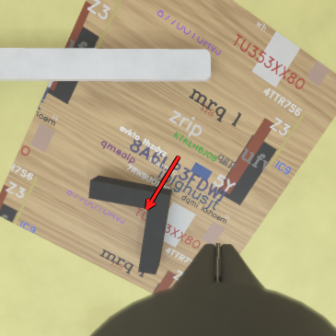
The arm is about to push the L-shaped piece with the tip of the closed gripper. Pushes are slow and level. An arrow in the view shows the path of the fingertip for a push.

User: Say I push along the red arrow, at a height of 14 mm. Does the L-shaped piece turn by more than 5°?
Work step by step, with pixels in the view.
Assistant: The push goes from (178, 157) to (147, 208).
In the view, it goes mostly down.
The center of mass is at (142, 215).
The push's line passes through the center of mass.
Pushing down, through the center of mass, slides it with almost no turn.
Answer: No
